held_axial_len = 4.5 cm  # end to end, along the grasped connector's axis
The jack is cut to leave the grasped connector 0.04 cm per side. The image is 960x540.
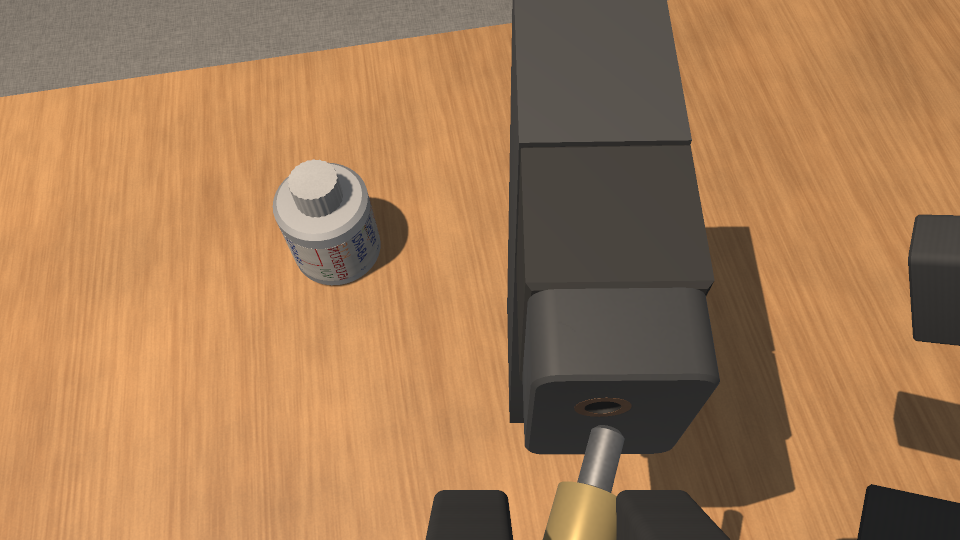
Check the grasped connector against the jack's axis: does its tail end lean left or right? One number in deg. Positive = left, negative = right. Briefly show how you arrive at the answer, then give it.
Tip at (609, 430)
10 mm back along its center line: (593, 489)
If it were straight, that would be at (614, 492)
The difference has a component of 20.5 px left
At about 6.44 px/mm, that's 20.5 / 6.44 = 3.2 mm
Its tail end leans asin(3.2 / 10) = 19° that way, so its tip points right
Answer: 19

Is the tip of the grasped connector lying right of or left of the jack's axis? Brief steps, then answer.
Tip at (609, 430), jack at (602, 407)
Gap along the axis ≈ 5.2 mm
Pushed straight in, it lands at (606, 399)
Its miss has a component of 4.2 px right
Scale that way ≈ 5.98 px/mm
Offset = 4.2 / 5.98 = 0.7 mm
Answer: Right

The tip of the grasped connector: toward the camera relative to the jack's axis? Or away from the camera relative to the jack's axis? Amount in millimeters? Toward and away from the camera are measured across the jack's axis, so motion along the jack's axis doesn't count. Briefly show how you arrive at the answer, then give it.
Tip at (609, 430), jack at (602, 407)
Gap along the axis ≈ 5.2 mm
Pushed straight in, it lands at (606, 399)
Its miss has a component of 7.5 px toward the camera
Scale that way ≈ 1.95 px/mm
Offset = 7.5 / 1.95 = 3.8 mm
Answer: Toward, 3.8 mm
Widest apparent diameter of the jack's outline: 37 px
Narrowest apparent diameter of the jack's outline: 12 px
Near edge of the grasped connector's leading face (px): (608, 426)
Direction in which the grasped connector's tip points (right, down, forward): [0.32, -0.83, 0.46]
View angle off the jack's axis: 71 degrees
